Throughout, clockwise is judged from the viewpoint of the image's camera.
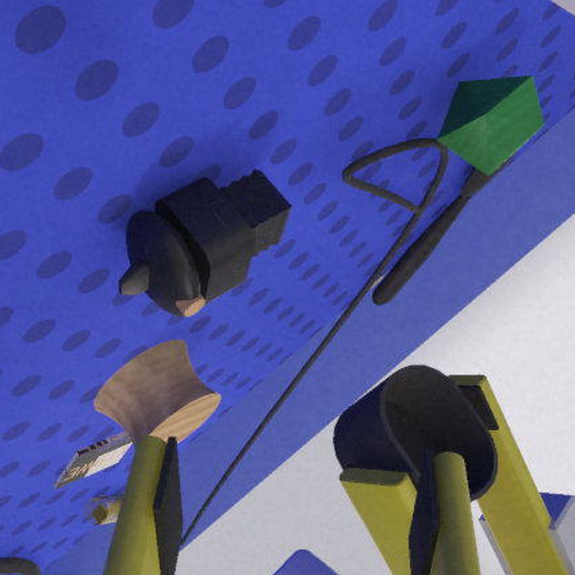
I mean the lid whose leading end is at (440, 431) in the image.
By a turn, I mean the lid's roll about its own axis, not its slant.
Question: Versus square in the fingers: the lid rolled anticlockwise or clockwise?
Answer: clockwise
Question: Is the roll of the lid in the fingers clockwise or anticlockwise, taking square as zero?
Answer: clockwise
